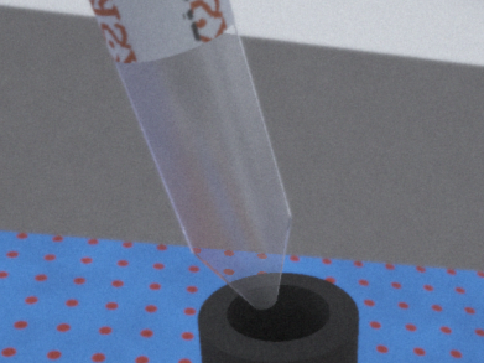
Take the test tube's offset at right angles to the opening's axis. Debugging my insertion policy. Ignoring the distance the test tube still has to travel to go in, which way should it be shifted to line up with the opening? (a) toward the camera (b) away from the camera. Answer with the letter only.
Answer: a
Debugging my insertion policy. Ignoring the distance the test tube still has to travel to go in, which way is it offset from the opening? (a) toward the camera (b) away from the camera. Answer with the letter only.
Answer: b
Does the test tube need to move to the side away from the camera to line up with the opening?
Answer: No
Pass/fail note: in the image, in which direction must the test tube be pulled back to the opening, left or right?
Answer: Right
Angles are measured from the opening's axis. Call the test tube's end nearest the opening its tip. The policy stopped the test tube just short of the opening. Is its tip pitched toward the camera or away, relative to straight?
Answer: Its tip is pitched away from the camera.
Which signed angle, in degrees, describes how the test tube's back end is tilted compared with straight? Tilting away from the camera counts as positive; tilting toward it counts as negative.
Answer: -7°
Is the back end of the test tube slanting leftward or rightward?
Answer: It slants leftward.
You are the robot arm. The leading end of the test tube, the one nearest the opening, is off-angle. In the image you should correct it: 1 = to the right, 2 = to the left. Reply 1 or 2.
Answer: 2
